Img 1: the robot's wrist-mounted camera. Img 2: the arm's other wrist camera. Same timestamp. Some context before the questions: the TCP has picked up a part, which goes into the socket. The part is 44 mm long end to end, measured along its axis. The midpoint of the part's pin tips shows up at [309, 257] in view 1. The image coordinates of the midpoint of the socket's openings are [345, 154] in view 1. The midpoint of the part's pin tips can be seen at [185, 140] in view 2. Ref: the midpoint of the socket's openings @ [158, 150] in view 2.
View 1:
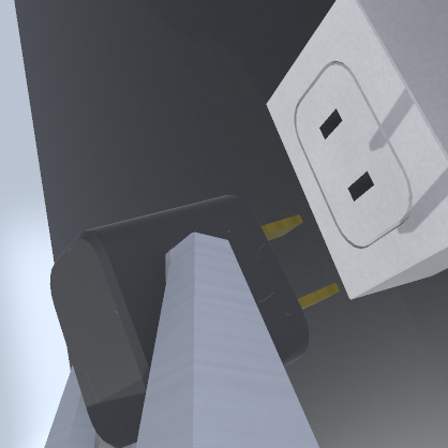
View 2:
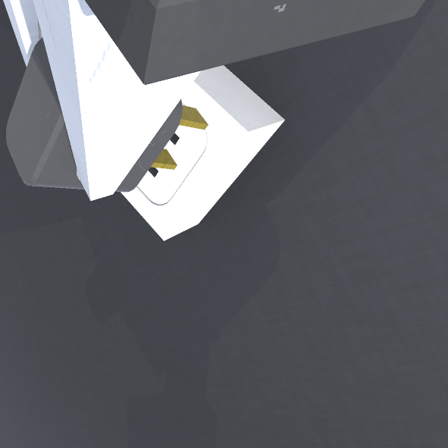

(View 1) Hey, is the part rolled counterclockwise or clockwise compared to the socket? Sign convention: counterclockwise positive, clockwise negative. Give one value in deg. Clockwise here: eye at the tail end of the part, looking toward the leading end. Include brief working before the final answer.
Across its leading end, its midline runs from [290, 221] to [329, 296]
Matched to the socket, that would run from [290, 221] to [329, 296]
So it's rolled about 0°
Answer: 0
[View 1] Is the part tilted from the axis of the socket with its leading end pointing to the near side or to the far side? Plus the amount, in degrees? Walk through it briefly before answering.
If it were straight, the part would be seen about 61° from end-on
It's seen about 44° from end-on
Its tail end leans 61 - 44 = 17° to the near side, so its leading end points to the far side
Answer: far side, 17°
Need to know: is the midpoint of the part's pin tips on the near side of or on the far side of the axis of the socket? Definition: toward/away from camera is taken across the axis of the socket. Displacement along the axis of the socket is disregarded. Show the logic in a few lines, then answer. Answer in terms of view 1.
View 1: leading end at [309, 257], socket at [345, 154]
View 2: leading end at [185, 140], socket at [158, 150]
Let g be the gap along the axis, d the offset away from view 1's camera, and s the offset downward in view 1
s ≈ 16.1 mm
In view 1 it looks 10.3 mm out along the axis: 0.83 g + 0.56 d - 0.05 s = 10.3
In view 2 it looks -0.5 mm across the axis (down is positive): 0.93 d - 0.37 s = -0.5
Solving: g = 9.4 mm, d = 5.9 mm
Answer: far side
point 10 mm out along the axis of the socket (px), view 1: [297, 163]
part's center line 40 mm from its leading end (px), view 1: [120, 328]
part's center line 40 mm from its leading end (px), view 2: [51, 117]
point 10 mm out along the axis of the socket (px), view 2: [136, 157]
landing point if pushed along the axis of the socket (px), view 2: [206, 133]
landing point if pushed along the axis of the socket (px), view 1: [353, 246]
